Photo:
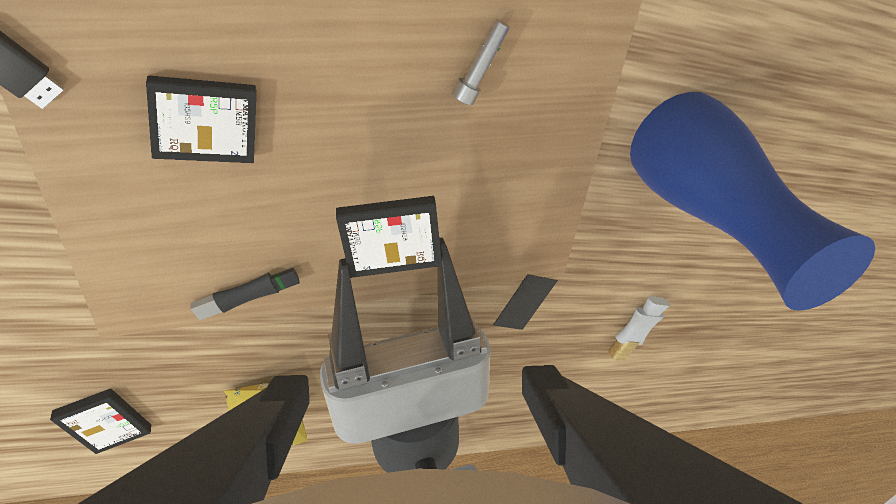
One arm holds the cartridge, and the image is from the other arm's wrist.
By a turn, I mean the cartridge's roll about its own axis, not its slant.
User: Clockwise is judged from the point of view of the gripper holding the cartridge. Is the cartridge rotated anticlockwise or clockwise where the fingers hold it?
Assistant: anticlockwise

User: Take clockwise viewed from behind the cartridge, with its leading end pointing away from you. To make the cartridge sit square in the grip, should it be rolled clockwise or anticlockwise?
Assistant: clockwise
